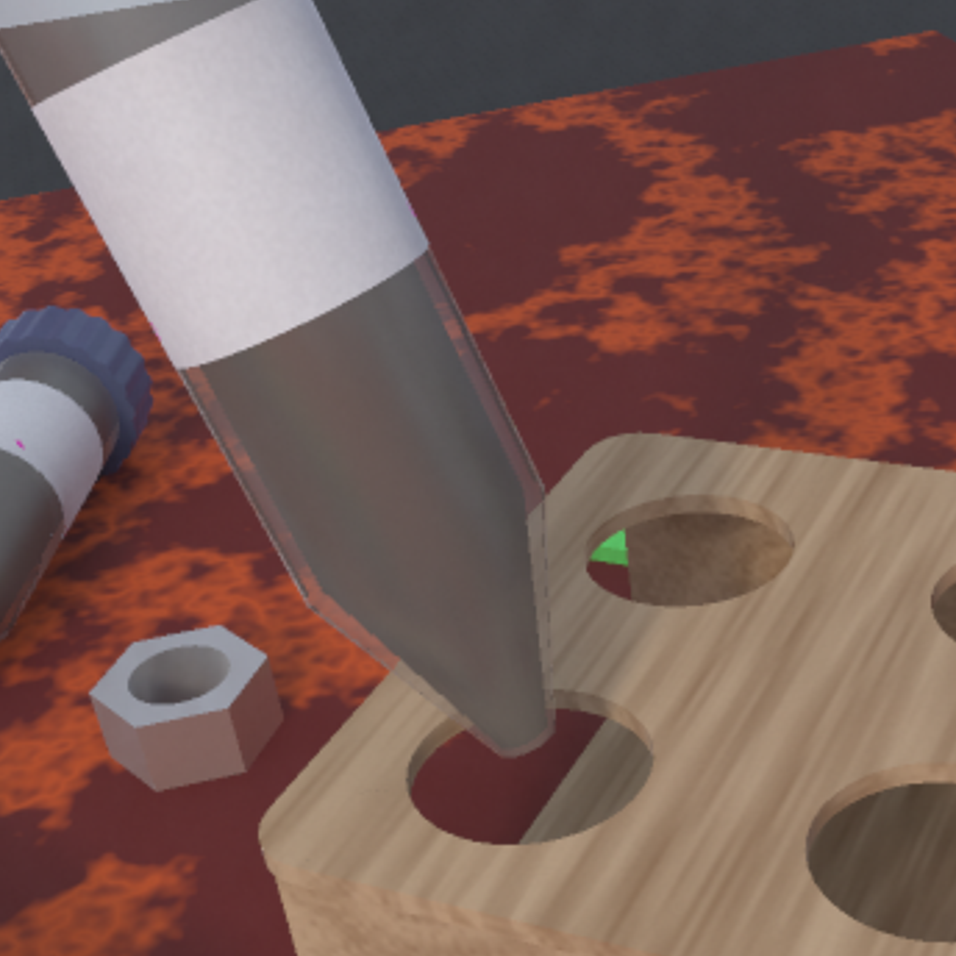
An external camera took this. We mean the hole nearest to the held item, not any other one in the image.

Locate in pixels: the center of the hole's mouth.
[530, 762]
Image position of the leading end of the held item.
[526, 740]
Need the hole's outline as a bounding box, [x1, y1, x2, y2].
[407, 689, 653, 844]
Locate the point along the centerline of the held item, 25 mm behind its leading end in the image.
[427, 547]
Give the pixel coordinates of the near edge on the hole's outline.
[542, 842]
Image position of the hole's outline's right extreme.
[652, 743]
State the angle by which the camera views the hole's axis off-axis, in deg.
52.3
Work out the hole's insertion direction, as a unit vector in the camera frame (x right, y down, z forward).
[0.08, 0.80, 0.59]
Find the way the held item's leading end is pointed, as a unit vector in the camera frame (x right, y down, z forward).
[0.39, 0.83, 0.39]
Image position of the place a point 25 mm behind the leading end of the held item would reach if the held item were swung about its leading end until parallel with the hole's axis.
[496, 550]
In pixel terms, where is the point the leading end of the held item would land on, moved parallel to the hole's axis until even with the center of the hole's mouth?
[534, 788]
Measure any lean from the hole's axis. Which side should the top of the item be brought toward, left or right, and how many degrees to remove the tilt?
Right, 16.8°
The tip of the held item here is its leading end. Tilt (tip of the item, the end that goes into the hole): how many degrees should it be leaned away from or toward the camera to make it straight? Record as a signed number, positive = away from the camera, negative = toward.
13.9°
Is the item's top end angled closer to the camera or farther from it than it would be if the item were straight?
It's angled farther from the camera.
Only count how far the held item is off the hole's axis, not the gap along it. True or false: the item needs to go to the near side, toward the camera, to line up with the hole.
False
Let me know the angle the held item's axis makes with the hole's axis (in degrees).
21.7
